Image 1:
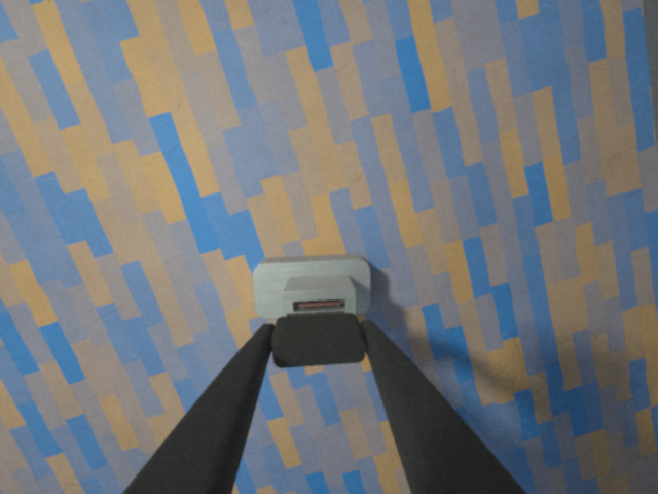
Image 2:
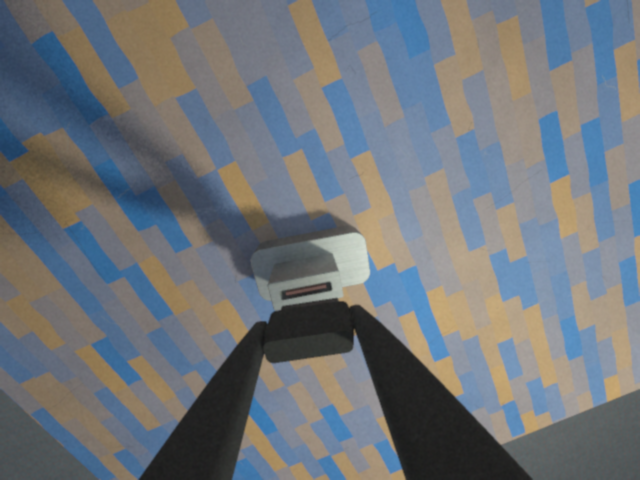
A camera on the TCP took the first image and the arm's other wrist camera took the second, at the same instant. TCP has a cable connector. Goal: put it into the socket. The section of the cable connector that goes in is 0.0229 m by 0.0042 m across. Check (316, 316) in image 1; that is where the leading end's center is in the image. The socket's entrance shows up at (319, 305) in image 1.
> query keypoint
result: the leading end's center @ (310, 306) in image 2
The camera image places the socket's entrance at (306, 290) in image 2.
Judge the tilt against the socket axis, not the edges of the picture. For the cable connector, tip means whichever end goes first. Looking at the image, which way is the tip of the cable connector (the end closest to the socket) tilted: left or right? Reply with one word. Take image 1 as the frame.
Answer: left
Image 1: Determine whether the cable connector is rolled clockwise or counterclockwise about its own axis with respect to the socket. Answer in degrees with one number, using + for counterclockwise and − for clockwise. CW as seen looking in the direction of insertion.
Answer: -1
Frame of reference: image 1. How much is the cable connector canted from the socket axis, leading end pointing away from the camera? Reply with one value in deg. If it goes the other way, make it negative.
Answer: -1
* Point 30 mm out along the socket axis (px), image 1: (321, 339)
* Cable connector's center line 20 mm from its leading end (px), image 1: (319, 345)
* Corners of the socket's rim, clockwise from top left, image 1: (292, 301), (346, 298), (346, 309), (293, 311)
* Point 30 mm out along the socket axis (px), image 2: (307, 332)
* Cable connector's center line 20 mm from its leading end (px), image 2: (309, 337)
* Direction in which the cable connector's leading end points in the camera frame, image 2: [-0.02, -0.24, 0.97]
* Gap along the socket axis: 13 mm
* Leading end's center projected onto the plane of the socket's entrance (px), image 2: (309, 291)
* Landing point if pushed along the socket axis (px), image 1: (316, 304)
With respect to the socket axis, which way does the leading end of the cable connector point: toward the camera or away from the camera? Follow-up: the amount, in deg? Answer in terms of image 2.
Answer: Away, 1°
